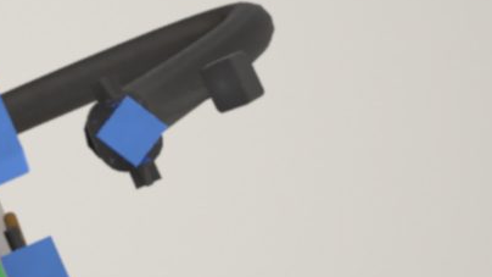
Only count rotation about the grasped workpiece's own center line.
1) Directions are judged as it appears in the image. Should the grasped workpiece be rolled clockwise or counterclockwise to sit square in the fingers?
clockwise
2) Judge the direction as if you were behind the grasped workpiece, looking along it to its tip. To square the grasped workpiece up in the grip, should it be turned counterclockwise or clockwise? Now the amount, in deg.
counterclockwise, 29°
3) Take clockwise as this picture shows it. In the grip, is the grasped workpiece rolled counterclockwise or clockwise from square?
counterclockwise
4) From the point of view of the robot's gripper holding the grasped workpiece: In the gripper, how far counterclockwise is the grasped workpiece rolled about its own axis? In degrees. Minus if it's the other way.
-29
